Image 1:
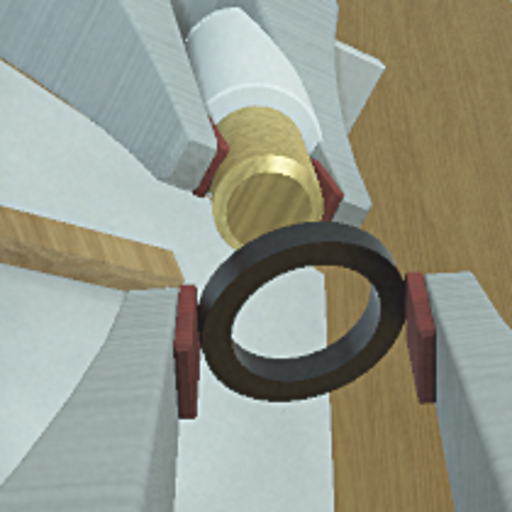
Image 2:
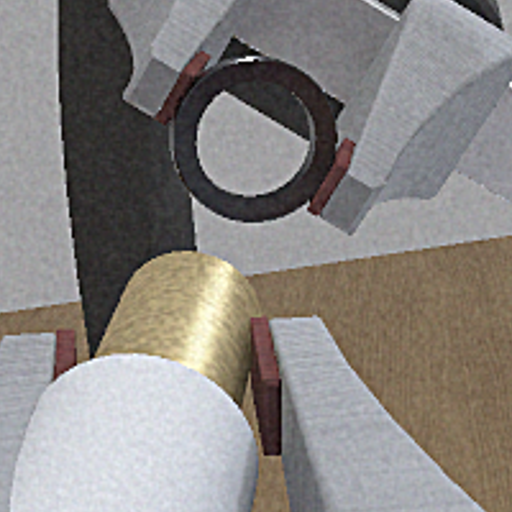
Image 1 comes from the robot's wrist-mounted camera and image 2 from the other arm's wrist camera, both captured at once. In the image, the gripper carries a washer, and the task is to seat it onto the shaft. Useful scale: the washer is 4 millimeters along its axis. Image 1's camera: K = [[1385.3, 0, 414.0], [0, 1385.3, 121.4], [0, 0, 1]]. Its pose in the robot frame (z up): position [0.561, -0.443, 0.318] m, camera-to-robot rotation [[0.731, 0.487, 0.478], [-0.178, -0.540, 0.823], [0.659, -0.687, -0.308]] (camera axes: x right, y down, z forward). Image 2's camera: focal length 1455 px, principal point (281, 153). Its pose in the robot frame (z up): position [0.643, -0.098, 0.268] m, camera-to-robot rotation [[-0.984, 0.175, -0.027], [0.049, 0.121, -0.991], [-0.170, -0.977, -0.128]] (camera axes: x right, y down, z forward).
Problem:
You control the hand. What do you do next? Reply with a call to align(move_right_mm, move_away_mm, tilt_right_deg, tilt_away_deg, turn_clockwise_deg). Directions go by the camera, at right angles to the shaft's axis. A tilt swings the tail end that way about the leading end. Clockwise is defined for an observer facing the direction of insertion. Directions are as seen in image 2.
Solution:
align(-0.6, 5.0, 12, -17, 0)
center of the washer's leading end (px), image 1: (298, 302)
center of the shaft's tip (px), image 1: (269, 212)
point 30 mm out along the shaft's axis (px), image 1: (285, 289)
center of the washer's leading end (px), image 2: (256, 141)
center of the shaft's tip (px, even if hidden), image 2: (193, 308)
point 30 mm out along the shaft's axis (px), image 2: (228, 210)
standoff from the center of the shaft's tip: 46.0 mm
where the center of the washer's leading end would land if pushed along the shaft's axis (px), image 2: (210, 274)
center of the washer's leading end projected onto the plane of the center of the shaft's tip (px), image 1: (270, 181)
